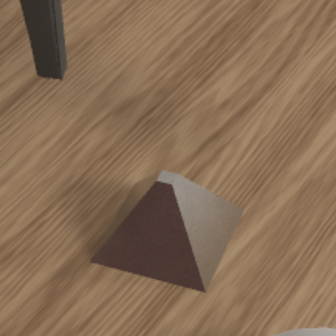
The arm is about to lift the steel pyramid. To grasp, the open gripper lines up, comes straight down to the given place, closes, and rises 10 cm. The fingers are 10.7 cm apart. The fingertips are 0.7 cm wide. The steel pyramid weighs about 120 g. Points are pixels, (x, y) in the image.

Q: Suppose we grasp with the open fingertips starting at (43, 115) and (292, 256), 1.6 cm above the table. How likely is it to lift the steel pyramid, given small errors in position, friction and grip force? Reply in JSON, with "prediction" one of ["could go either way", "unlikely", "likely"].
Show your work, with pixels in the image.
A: Way in: clear.
The fingers overlap it by 1.0 cm from their tips.
They meet a corner or a slope.
That's too steep for friction to hold.
Answer: {"prediction": "unlikely"}
